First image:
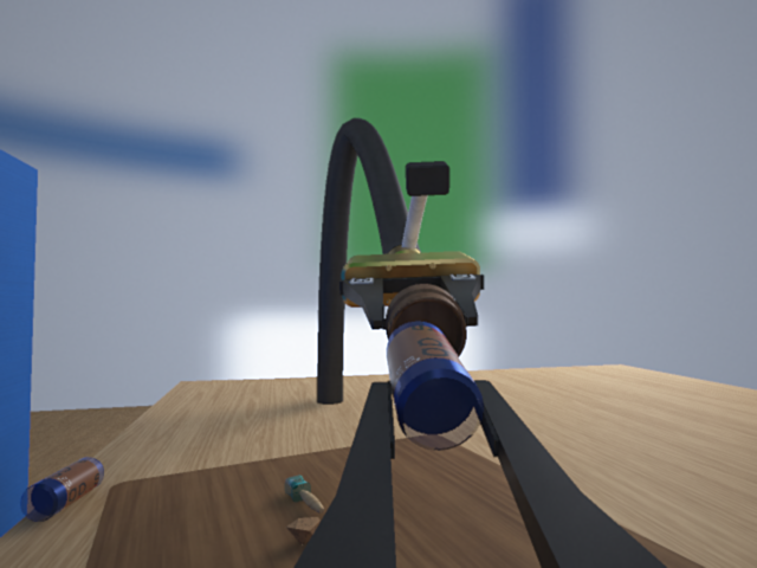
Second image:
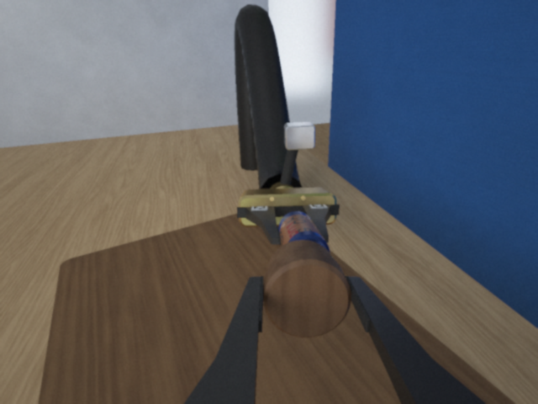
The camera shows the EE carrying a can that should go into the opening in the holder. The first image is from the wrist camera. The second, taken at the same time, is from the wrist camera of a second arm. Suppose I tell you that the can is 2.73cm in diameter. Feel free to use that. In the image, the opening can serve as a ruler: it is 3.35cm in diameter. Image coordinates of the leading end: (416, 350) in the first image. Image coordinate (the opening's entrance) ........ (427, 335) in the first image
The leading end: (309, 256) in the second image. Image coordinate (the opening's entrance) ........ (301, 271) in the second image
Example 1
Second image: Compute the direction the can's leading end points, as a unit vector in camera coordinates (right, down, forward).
[0.06, 0.24, -0.97]
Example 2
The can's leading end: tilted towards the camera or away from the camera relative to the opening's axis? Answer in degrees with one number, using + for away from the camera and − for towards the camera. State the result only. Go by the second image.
0.0
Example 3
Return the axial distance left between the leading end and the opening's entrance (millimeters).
20
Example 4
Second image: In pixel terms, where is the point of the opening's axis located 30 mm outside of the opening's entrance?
(296, 250)
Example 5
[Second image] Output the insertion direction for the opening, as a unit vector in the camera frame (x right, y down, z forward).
[0.00, 0.25, -0.97]
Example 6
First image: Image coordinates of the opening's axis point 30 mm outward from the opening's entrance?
(434, 356)
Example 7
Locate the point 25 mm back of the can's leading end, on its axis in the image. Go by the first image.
(425, 372)
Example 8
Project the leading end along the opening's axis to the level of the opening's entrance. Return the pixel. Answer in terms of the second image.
(313, 272)
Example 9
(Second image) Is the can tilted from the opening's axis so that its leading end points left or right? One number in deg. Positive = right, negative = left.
3.7
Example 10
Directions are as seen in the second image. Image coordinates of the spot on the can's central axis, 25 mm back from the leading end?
(302, 241)
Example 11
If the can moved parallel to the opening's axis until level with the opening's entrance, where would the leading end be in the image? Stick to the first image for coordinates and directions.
(413, 336)
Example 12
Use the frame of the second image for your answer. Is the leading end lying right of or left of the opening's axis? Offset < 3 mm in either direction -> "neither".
Right
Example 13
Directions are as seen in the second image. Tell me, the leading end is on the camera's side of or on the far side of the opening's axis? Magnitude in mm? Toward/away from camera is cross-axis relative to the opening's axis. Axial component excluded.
2 mm to the far side
